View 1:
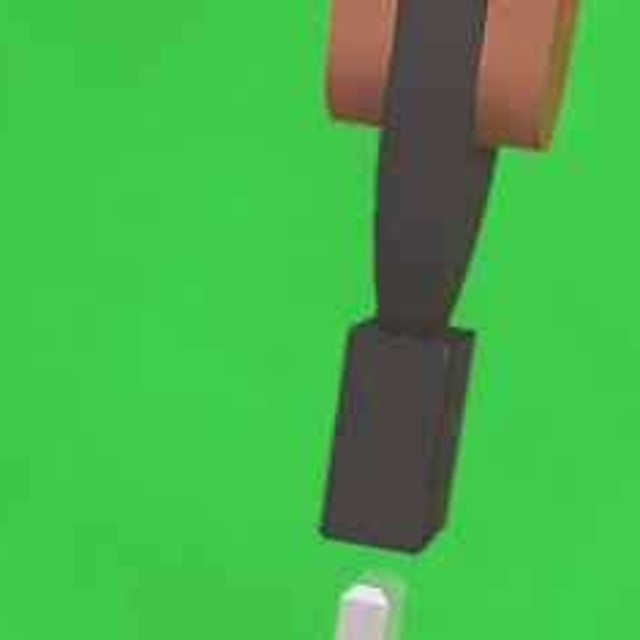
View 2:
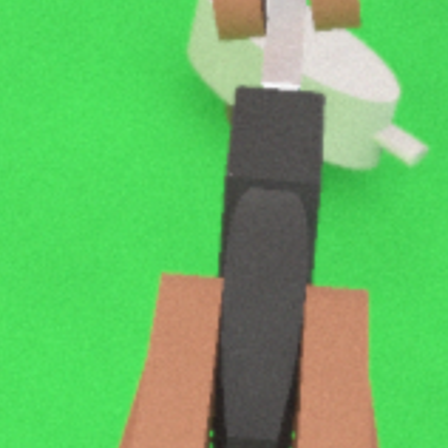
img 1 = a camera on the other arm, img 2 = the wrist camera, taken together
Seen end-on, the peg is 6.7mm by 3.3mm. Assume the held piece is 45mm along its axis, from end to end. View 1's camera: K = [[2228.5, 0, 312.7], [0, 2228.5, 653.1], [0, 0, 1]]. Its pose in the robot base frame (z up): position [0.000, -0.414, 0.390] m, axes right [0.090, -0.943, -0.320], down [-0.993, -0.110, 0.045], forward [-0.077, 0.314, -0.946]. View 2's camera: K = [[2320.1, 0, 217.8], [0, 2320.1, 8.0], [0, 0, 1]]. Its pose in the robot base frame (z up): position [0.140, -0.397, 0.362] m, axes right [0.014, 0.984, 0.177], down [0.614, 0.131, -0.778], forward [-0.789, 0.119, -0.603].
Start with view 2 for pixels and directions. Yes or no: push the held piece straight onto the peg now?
Yes. It's lined up and straight, so push it straight on.
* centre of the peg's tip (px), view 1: [376, 579]
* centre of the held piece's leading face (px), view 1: [383, 533]
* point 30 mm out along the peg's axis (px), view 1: [441, 149]
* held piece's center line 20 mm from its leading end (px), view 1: [426, 248]
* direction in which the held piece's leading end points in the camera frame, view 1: [-0.14, 0.95, 0.27]
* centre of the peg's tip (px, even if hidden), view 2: [277, 123]
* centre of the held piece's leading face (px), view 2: [276, 144]
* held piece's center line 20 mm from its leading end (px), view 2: [264, 280]
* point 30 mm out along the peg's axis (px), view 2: [260, 332]
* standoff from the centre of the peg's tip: 3 mm
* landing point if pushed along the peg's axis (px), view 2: [277, 123]
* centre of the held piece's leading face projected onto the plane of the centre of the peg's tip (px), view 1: [376, 579]
